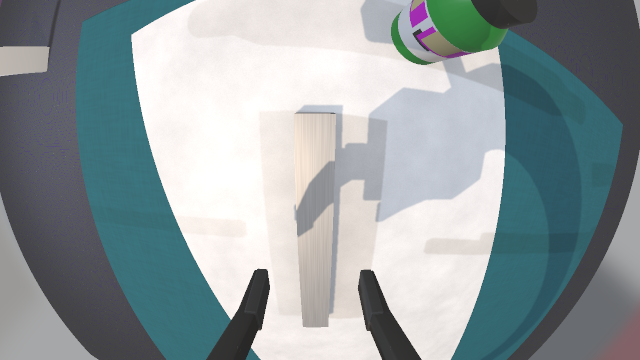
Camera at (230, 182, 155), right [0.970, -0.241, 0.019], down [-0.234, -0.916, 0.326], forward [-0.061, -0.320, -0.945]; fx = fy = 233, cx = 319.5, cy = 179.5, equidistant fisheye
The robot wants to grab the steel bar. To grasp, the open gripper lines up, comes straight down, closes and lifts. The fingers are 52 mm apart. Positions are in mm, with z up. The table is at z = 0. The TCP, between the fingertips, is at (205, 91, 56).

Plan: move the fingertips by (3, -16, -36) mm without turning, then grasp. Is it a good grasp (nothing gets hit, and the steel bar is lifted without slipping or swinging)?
No.
